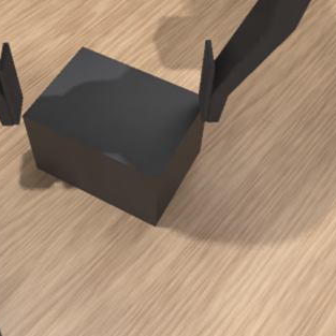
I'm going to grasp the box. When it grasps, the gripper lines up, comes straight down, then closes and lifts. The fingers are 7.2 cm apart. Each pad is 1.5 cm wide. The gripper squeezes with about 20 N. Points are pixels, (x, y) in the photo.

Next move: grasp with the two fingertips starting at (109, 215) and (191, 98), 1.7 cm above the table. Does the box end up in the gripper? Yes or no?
Yes
